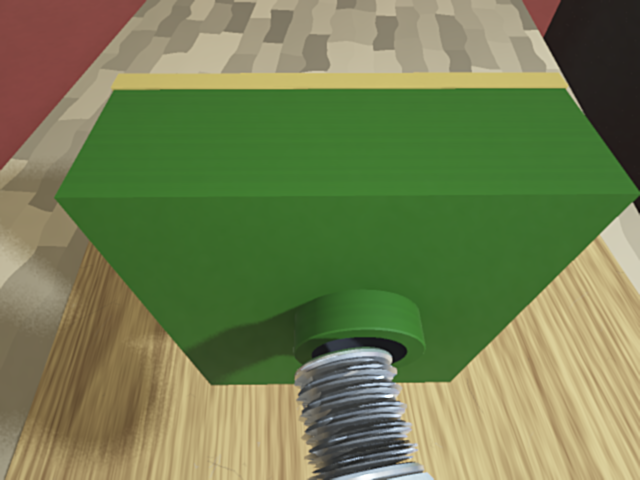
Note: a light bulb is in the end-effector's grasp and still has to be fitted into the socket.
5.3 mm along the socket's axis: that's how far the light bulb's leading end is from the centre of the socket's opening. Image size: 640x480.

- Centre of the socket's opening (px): [359, 355]
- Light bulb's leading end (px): [342, 365]
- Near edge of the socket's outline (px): [358, 336]
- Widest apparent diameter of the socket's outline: 96 px
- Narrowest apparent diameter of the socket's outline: 33 px
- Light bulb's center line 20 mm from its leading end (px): [361, 454]
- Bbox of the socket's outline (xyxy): [311, 336, 407, 369]
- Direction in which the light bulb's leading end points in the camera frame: [-0.17, -0.79, 0.58]
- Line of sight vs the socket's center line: 71 deg
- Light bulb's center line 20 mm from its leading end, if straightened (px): [347, 455]
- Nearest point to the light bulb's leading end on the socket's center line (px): [360, 374]
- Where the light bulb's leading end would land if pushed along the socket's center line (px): [341, 345]
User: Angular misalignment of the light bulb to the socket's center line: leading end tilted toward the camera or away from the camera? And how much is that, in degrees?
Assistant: Toward, 1 deg
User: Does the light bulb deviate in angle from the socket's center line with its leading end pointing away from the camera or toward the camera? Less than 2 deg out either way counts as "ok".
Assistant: ok
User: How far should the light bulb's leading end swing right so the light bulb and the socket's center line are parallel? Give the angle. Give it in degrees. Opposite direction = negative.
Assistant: 9
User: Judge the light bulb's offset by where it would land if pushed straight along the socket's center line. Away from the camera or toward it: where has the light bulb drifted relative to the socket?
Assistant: Toward it
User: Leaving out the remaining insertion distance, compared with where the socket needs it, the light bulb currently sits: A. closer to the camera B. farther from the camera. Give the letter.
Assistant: A
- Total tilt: 9 deg
